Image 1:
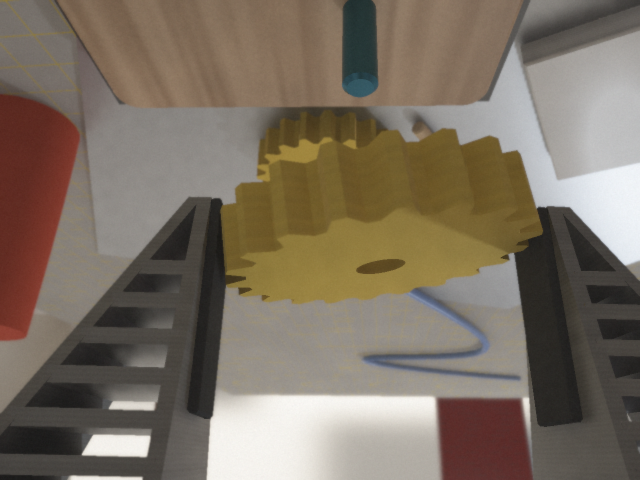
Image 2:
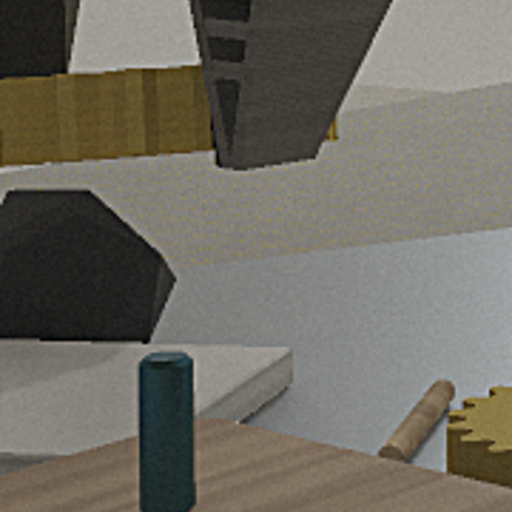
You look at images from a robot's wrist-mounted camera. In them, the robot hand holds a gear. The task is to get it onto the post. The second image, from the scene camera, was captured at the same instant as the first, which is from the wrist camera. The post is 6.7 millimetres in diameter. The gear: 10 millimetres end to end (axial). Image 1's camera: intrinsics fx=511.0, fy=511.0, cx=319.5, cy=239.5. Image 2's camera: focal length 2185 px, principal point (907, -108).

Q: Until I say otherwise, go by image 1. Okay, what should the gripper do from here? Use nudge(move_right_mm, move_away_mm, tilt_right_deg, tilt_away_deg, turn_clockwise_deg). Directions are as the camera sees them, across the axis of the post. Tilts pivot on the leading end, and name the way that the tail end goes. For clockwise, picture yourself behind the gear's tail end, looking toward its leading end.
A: nudge(-1.4, 1.9, -8, -5, 0)
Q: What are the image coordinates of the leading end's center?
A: (370, 208)
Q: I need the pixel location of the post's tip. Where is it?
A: (360, 88)
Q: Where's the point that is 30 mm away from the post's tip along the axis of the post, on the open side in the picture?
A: (362, 239)
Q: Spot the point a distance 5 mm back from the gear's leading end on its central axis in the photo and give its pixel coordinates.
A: (375, 237)
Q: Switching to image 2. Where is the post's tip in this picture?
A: (165, 355)
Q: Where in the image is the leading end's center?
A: (142, 155)
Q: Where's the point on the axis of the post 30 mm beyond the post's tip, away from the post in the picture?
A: (161, 117)
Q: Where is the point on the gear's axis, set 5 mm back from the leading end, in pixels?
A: (140, 114)
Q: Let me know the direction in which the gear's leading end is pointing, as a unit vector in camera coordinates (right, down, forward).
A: [0.08, 0.99, -0.10]
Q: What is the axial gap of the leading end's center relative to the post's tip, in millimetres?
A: 25.4 mm
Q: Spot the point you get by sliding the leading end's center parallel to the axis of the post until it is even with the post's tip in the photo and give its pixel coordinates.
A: (145, 357)
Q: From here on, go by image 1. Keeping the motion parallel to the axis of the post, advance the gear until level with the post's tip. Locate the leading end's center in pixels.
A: (367, 80)
